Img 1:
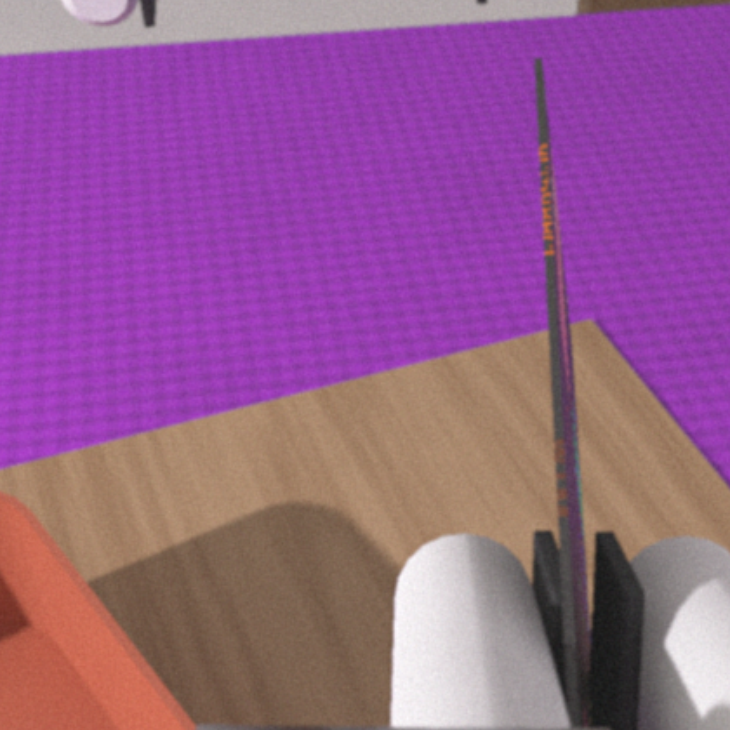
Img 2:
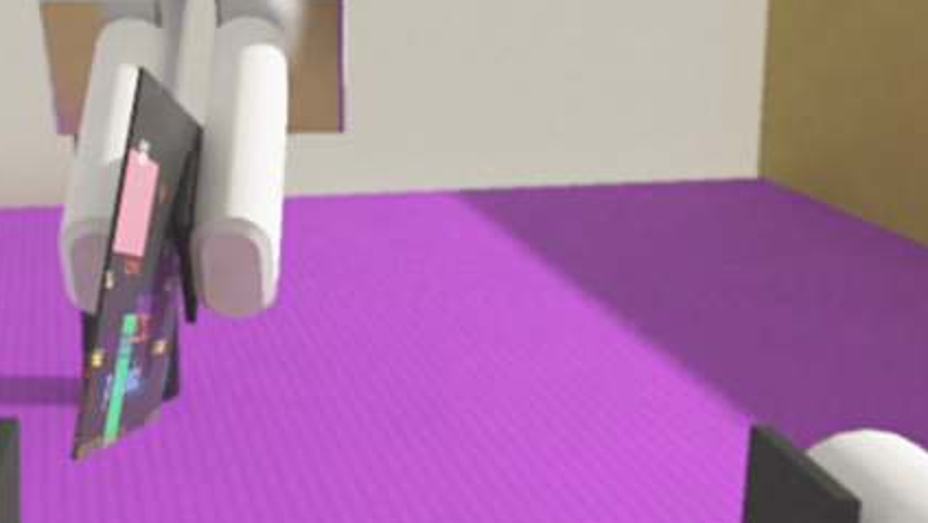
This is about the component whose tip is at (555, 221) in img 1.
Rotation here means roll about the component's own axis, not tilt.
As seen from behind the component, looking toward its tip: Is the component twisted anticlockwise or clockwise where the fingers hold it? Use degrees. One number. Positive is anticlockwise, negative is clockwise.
10
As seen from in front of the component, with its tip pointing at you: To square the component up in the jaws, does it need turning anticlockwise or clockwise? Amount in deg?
10° anticlockwise
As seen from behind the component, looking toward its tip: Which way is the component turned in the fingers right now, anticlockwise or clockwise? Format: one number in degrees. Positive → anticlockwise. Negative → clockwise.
10
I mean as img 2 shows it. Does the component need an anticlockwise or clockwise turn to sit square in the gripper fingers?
Anticlockwise
